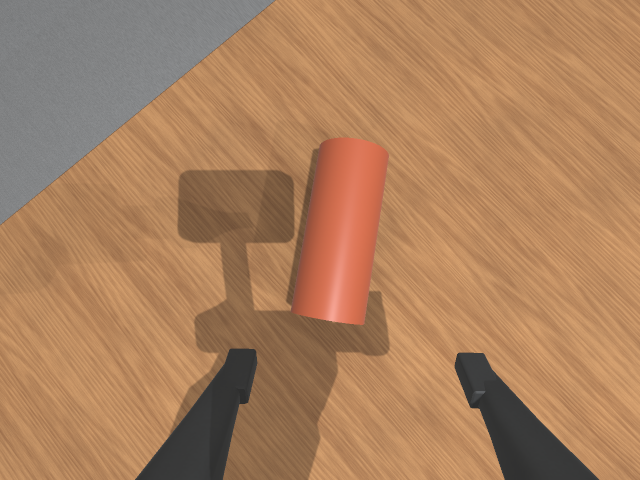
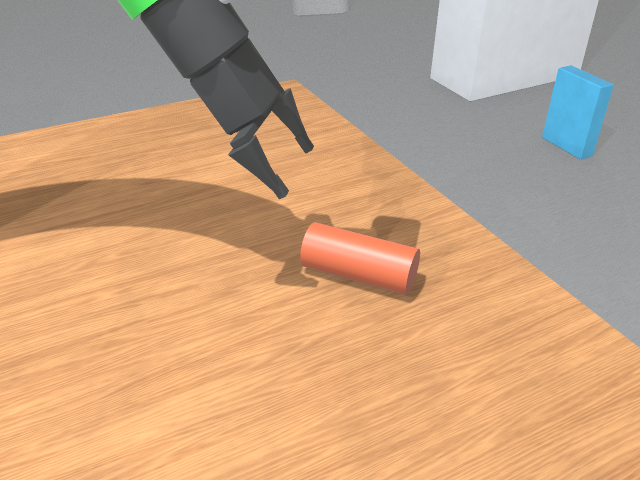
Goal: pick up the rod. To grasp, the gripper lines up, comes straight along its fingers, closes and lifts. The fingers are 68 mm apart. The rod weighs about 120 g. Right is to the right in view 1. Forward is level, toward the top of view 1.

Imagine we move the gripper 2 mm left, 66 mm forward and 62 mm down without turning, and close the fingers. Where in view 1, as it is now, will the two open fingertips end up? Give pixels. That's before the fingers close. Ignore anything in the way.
[276, 208] and [405, 209]

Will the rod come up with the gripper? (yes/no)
no

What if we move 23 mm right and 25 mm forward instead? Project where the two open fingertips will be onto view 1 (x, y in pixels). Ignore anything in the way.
[323, 284] and [518, 287]

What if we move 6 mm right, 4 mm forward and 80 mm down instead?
[294, 325] and [416, 327]
